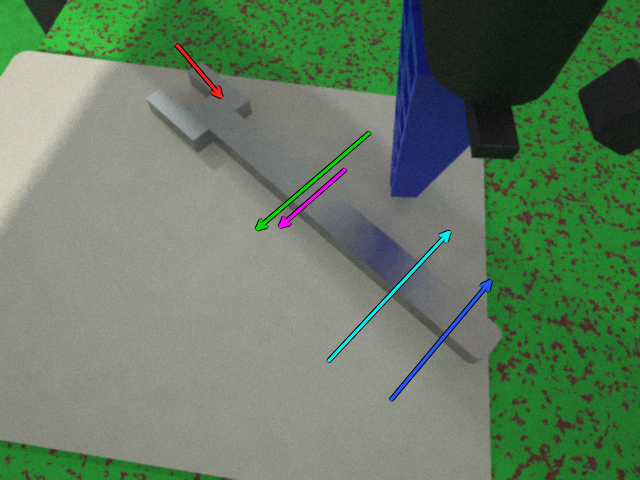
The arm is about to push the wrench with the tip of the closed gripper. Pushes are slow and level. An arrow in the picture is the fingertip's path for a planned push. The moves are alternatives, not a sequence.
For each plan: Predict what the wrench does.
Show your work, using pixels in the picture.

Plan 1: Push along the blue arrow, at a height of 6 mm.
Center of mass: (296, 187)
Path: (391, 399) to (489, 281)
Looking along the push, its line passes 112 mm right of the center of mass.
Pushing on the right turns it counterclockwise.
Answer: It slides, and turns counterclockwise by about 15° (seen from above).

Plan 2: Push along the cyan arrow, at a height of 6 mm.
Center of mass: (296, 187)
Path: (328, 360) to (448, 232)
Looking along the push, its line passes 80 mm right of the center of mass.
Pushing on the right turns it counterclockwise.
Answer: It slides, and turns counterclockwise by about 25° (seen from above).
